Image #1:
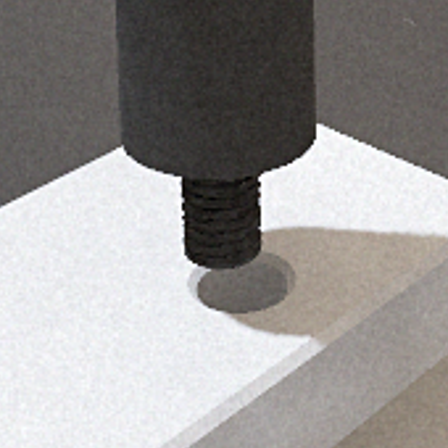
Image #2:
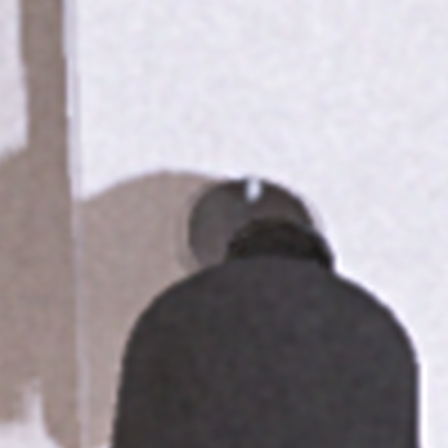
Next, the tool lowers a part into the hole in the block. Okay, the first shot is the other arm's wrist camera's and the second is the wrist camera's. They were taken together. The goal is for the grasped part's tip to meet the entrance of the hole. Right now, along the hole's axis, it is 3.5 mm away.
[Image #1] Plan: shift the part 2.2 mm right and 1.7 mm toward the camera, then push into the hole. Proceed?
Not yet. Swing the part's rear end 4° toward the camera, pivoting on its tip. Then make that move, and push it straight in.
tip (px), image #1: (222, 250)
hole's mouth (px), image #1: (241, 280)
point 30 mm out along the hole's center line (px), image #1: (232, 68)
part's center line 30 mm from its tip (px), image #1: (216, 28)
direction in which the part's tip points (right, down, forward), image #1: [-0.03, 0.92, 0.40]
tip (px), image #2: (280, 262)
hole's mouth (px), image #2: (251, 242)
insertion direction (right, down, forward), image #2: [0.01, -0.63, 0.77]
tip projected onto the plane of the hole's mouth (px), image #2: (283, 241)
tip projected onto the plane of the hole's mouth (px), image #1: (223, 273)
